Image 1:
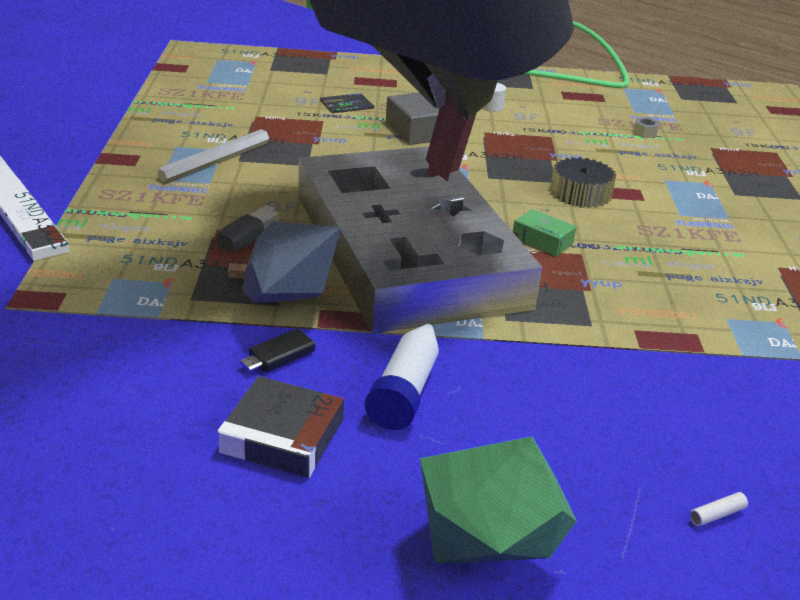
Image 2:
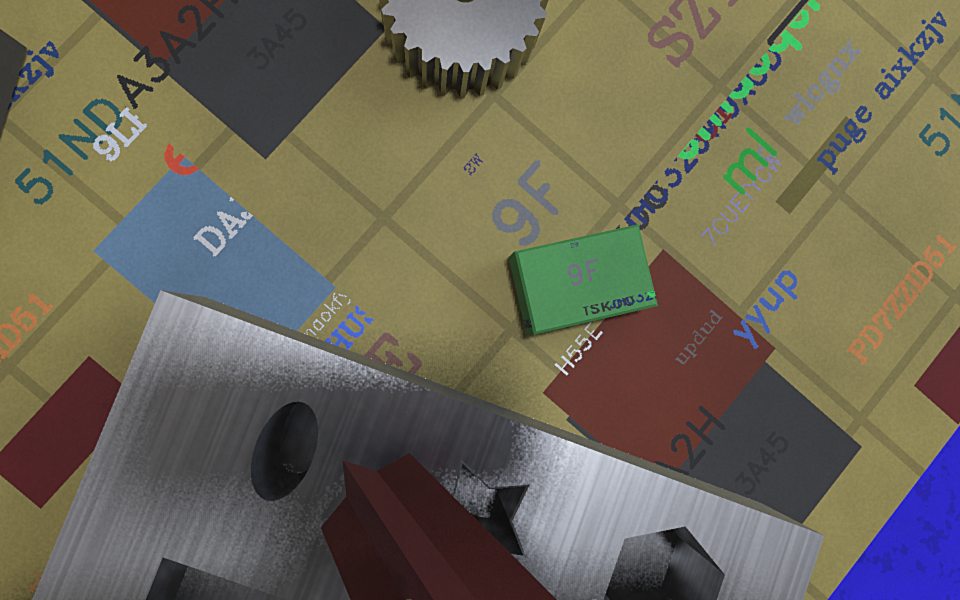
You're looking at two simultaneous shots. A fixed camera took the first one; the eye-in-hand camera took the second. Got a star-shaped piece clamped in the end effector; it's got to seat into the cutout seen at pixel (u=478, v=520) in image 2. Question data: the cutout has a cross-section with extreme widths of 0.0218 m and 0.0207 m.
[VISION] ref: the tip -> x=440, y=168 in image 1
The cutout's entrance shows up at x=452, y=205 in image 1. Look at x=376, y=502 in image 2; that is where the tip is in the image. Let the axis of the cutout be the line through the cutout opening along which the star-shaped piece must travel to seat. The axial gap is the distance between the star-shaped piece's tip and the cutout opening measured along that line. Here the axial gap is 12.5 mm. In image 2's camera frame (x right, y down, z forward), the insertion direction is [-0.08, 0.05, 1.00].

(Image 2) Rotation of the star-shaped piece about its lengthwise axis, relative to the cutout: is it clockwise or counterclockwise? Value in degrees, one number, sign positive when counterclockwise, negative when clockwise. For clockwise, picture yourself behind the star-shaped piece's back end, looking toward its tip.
21

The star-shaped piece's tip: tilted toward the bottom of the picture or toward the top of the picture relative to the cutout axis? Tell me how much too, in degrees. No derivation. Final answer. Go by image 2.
Up, 7°

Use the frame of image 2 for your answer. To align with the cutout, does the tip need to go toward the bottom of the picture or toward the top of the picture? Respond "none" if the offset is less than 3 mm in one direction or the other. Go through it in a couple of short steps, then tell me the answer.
Tip at x=376, y=502, cutout at x=478, y=520
Gap along the axis ≈ 12.5 mm
Pushed straight in, it lands at x=381, y=485
Its miss has a component of 37.4 px toward the top of the picture
Scale that way ≈ 5.2 px/mm
Offset = 37.4 / 5.2 = 7.2 mm
Final answer: Down

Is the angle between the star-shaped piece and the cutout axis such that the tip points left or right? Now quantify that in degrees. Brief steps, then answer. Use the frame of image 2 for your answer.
Tip at x=376, y=502
30 mm back along its center line: x=431, y=582
If it were straight, that would be at x=358, y=563
The difference has a component of 72.3 px right
At about 7.71 px/mm, that's 72.3 / 7.71 = 9.4 mm
Its back end leans asin(9.4 / 30) = 18° that way, so its tip points left
Final answer: Left, 18°

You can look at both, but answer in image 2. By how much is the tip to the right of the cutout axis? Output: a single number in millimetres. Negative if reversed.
-18.9
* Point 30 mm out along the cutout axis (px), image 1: x=457, y=155
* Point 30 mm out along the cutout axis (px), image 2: x=494, y=578
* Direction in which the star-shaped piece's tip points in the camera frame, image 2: [-0.39, -0.07, 0.92]
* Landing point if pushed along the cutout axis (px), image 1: x=438, y=188
